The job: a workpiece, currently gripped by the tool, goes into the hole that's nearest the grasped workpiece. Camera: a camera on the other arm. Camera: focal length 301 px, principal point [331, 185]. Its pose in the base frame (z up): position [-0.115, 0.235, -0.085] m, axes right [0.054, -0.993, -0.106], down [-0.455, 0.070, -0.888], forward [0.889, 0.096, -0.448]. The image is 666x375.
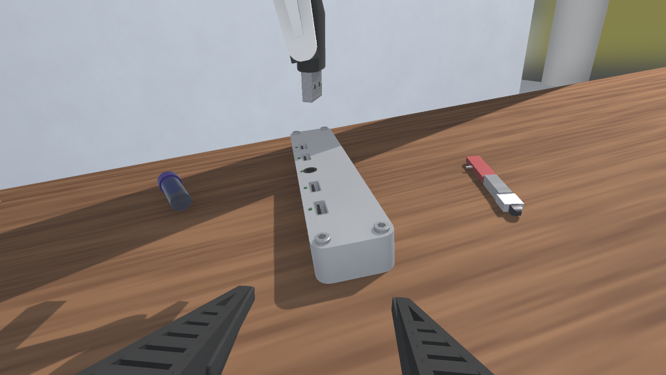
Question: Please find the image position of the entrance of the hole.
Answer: [320, 207]
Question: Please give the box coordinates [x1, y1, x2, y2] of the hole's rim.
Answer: [314, 200, 327, 214]
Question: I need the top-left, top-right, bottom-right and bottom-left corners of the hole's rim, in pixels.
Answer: [314, 202], [323, 200], [327, 212], [317, 214]
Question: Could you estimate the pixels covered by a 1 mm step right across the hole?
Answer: 2.0
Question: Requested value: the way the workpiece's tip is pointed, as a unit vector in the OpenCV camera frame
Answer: [0.00, 0.85, 0.52]
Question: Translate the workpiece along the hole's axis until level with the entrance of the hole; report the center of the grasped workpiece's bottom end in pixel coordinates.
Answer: [326, 203]
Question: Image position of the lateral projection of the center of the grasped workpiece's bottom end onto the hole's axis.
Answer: [305, 100]
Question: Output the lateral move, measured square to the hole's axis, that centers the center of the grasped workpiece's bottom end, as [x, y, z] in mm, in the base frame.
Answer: [-3.2, 2.7, 0.0]
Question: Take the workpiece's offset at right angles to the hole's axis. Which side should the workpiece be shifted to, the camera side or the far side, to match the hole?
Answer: The camera side, 2.7 mm.
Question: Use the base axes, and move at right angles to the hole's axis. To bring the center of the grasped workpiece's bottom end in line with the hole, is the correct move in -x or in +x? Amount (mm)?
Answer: -x, 3.2 mm
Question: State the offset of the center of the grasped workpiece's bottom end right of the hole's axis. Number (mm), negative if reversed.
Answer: 3.1
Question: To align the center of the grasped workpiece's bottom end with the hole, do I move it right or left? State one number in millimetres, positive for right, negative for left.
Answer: -3.1
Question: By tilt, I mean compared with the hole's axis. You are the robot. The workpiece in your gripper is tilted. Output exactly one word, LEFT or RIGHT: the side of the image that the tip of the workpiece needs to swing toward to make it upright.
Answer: RIGHT
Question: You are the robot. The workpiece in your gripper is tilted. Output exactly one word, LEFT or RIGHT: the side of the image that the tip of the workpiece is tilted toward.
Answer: LEFT
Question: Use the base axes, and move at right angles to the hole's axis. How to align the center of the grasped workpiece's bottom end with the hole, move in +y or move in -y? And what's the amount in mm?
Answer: +y, 2.7 mm
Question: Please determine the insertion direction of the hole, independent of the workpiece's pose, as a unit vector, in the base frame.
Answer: [0.00, 0.00, -1.00]
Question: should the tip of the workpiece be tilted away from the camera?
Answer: no
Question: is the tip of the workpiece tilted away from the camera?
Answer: yes
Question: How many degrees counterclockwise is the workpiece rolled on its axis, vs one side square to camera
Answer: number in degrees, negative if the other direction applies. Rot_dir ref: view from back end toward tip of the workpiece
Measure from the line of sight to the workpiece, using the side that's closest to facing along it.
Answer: -22
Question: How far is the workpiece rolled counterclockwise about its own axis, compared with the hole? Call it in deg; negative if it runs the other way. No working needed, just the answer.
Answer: -28
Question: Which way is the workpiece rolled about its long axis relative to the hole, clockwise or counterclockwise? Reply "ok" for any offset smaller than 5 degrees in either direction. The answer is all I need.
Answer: Clockwise
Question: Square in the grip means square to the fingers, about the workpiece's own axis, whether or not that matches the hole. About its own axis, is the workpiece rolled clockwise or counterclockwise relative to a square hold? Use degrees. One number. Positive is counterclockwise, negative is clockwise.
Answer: -17
